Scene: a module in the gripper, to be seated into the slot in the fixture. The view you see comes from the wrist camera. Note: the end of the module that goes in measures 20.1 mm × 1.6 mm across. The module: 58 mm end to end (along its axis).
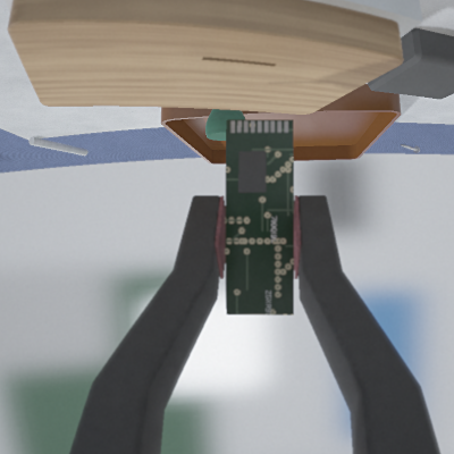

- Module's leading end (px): (259, 120)
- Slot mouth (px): (240, 61)
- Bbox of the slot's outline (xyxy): [201, 56, 277, 66]
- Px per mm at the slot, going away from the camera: 1.4
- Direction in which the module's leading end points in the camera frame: [0.00, -1.00, 0.01]
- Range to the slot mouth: 11.8 cm
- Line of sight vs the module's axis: 74°
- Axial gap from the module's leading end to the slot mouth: 12.0 mm
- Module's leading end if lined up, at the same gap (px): (240, 103)
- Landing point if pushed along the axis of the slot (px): (258, 83)
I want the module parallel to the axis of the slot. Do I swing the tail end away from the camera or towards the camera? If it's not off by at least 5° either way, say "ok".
ok
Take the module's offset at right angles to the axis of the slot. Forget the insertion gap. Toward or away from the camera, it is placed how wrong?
Too far away from the camera
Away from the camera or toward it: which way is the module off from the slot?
away
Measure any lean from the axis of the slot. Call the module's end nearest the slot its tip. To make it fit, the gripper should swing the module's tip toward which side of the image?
Left
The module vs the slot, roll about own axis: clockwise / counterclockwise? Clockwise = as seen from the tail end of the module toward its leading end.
Counterclockwise
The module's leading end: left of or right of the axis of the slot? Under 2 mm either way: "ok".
Right
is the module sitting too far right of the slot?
yes
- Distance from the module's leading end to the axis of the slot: 18.7 mm
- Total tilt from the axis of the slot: 2°
